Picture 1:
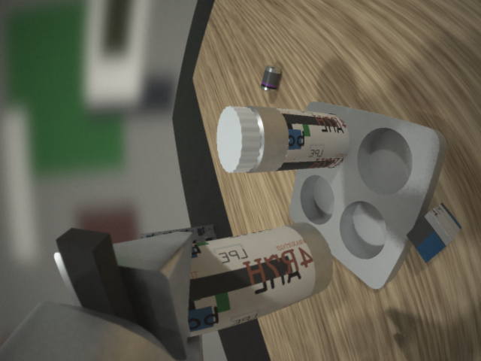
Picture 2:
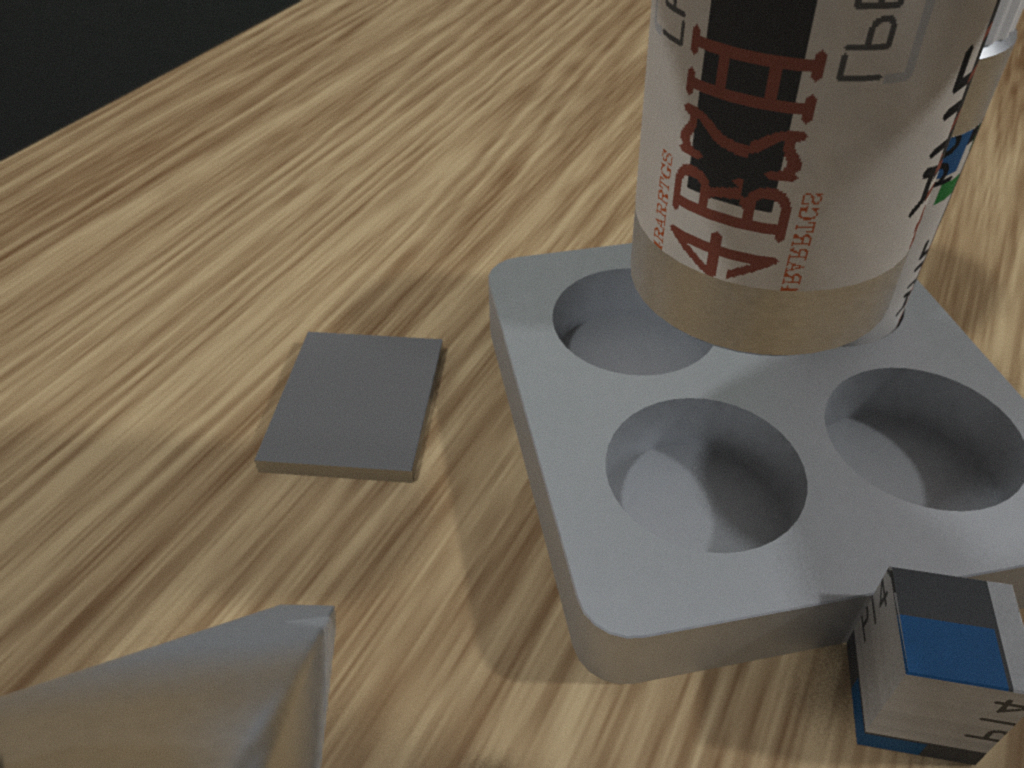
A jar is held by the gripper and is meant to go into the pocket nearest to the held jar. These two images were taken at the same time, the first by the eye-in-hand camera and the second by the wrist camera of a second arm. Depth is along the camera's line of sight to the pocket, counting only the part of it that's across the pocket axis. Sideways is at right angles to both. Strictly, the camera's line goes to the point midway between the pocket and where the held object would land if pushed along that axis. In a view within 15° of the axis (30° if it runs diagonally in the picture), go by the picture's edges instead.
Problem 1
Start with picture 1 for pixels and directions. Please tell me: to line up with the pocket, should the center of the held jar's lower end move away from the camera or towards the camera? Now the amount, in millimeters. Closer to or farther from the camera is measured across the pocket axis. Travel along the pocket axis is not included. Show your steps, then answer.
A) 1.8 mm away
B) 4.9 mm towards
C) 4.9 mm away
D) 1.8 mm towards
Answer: Picture 1: leading end at (309, 257), pocket at (361, 230)
Picture 2: leading end at (755, 279), pocket at (704, 468)
Let g be the gap along the axis, d the offset away from picture 1's camera, and s the offset downward in picture 1
s ≈ 4.3 mm
In picture 1 it looks 35.8 mm out along the axis: 0.62 g + 0.79 d - 0.01 s = 35.8
In picture 2 it looks 1.0 mm across the axis (right is positive): -0.98 d - 0.18 s = 1.0
Solving: g = 60.1 mm, d = -1.8 mm
Answer: A
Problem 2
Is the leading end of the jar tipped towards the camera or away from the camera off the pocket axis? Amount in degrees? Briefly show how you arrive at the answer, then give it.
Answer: If it were straight, the jar would be seen about 52° from end-on
It's seen about 54° from end-on
Its rear end leans 54 - 52 = 2° away from the camera, so its leading end points towards the camera
Answer: Towards, 2°
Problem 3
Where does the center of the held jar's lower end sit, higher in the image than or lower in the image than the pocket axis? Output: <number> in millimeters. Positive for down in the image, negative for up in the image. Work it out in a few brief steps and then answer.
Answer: Leading end at (309, 257), pocket at (361, 230)
Gap along the axis ≈ 60.2 mm
Pushed straight in, it lands at (364, 235)
Its miss has a component of 5.4 px down in the image
Scale that way ≈ 1.24 px/mm
Offset = 5.4 / 1.24 = 4.4 mm
Answer: 4.4
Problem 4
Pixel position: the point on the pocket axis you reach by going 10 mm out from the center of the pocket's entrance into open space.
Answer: (354, 233)
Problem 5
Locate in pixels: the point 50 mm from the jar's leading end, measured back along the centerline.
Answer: (234, 280)
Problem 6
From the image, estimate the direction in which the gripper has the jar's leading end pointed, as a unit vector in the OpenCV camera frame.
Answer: [0.91, -0.09, 0.40]
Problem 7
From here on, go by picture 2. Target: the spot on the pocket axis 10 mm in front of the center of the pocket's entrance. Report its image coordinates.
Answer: (711, 441)
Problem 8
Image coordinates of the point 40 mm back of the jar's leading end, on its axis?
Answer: (801, 65)
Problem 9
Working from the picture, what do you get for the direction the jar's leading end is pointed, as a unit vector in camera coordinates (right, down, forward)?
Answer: [0.03, 0.72, 0.69]
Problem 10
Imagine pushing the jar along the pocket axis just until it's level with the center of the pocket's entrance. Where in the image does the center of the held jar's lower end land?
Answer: (705, 484)
